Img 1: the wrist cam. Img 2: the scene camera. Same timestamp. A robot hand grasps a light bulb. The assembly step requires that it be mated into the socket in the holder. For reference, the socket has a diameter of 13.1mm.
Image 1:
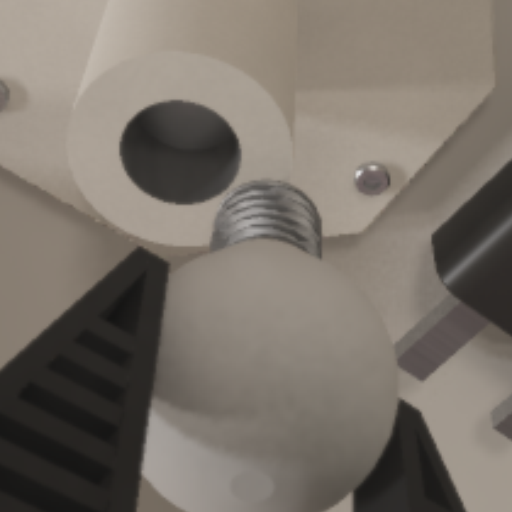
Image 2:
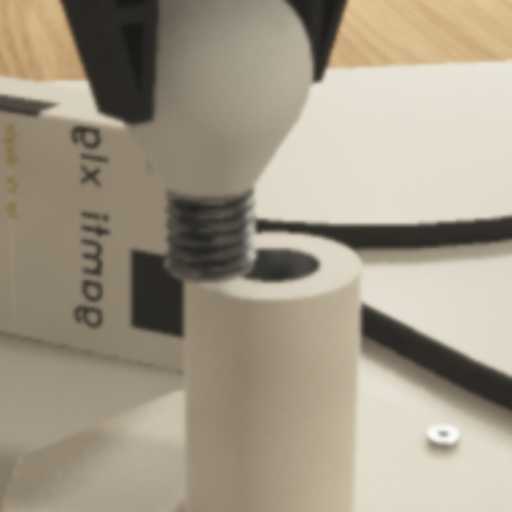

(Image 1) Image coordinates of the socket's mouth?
(180, 154)
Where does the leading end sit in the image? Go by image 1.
(267, 222)
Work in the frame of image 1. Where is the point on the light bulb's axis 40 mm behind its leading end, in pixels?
(252, 485)
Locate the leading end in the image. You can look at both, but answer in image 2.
(210, 267)
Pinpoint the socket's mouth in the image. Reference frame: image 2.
(273, 264)
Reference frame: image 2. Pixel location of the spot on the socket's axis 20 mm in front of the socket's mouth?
(275, 126)
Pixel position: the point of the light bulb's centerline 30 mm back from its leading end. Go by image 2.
(211, 48)
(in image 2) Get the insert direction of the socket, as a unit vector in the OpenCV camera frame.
[-0.05, 0.97, 0.24]
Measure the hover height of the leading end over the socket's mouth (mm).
2.9 mm
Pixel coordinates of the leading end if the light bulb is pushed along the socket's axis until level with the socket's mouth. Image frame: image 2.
(210, 287)
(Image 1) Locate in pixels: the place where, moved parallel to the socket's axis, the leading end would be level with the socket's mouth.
(268, 208)
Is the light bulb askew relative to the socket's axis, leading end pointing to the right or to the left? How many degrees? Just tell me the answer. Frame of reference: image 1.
0°
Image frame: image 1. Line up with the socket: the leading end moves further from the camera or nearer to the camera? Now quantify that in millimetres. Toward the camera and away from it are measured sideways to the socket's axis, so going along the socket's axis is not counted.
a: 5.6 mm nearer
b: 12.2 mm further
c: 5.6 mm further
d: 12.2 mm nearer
a
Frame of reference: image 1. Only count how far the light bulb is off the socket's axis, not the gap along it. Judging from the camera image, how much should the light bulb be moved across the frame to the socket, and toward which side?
10.2 mm toward the left
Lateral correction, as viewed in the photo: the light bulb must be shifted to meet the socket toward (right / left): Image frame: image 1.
Left
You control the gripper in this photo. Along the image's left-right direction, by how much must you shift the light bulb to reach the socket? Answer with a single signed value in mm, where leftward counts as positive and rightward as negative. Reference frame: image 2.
-8.6 mm
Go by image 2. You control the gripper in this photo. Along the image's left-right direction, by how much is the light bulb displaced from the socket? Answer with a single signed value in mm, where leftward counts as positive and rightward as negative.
+8.6 mm
